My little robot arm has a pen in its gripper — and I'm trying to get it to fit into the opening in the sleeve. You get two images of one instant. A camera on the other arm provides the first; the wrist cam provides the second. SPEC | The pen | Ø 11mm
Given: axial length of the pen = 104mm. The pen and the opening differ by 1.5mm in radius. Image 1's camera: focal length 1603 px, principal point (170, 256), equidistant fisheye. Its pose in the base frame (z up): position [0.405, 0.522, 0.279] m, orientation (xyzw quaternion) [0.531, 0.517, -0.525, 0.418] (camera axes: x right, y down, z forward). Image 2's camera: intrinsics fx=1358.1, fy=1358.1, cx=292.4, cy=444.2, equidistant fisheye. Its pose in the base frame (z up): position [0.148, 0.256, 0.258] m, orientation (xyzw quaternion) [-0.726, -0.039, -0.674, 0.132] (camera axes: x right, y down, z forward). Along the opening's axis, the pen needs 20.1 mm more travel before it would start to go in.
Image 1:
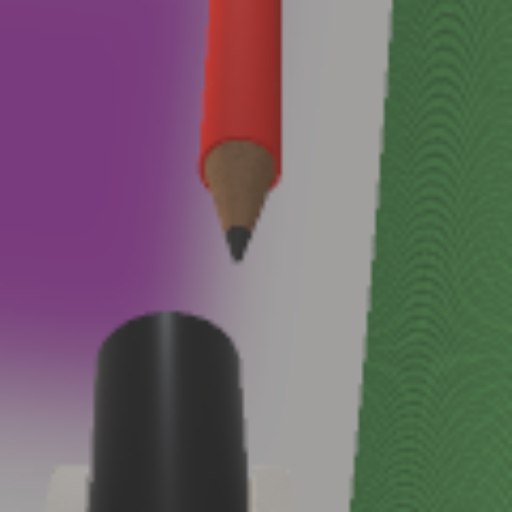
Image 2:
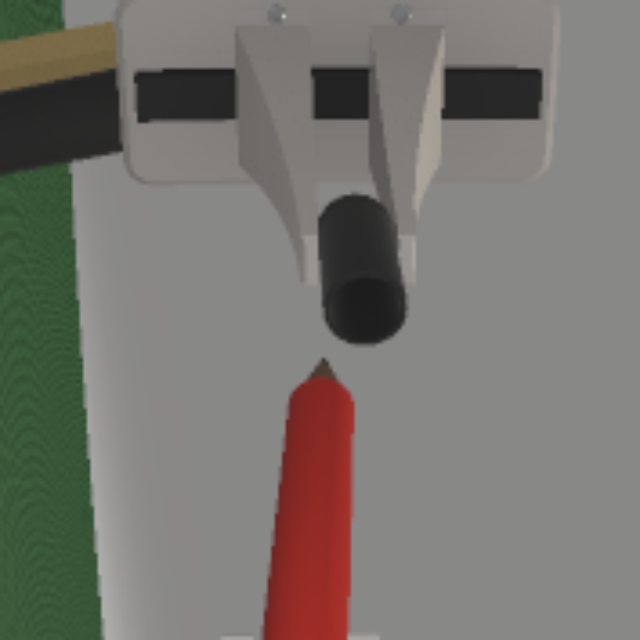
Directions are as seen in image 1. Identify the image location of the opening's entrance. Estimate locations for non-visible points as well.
(167, 367)
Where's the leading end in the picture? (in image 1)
(237, 259)
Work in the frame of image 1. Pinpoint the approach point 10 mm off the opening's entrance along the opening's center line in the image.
(167, 313)
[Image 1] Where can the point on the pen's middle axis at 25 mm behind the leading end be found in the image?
(241, 139)
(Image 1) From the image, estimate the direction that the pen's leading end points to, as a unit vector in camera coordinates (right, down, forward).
[-0.05, 0.65, -0.76]
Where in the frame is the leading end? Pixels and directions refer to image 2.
(324, 360)
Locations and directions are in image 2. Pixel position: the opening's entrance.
(365, 309)
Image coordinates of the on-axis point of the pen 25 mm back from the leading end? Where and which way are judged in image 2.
(319, 426)
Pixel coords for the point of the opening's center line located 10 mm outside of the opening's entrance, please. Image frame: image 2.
(369, 335)
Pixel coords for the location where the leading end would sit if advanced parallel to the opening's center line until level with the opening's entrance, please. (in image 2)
(320, 308)
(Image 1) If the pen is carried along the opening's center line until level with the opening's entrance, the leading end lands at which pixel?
(245, 363)
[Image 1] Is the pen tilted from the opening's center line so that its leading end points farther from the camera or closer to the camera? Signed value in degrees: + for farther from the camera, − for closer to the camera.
5
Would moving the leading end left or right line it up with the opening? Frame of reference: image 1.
Left
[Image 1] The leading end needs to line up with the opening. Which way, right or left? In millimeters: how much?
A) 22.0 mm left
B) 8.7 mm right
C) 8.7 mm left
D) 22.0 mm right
C
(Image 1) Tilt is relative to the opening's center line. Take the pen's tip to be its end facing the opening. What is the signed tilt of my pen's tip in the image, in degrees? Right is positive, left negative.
-4°
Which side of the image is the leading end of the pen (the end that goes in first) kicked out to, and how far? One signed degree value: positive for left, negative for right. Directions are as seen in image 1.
4°
